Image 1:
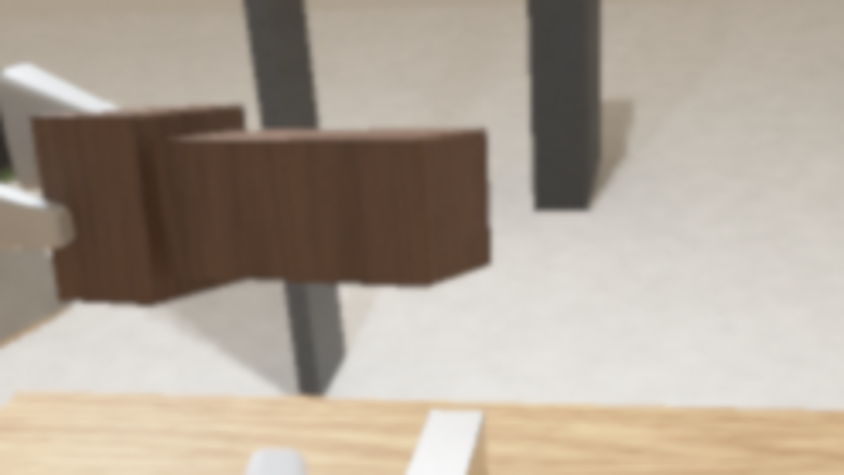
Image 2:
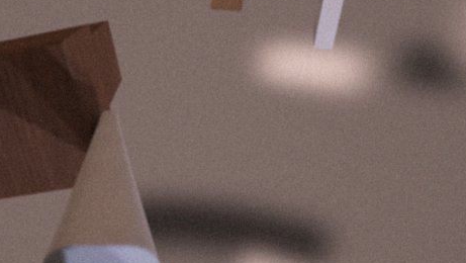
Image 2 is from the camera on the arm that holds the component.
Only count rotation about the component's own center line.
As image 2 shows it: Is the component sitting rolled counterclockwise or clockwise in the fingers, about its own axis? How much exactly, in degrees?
counterclockwise, 11.5 deg
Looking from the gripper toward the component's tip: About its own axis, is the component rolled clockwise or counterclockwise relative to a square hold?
counterclockwise
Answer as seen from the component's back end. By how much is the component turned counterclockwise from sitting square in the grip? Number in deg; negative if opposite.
11.5
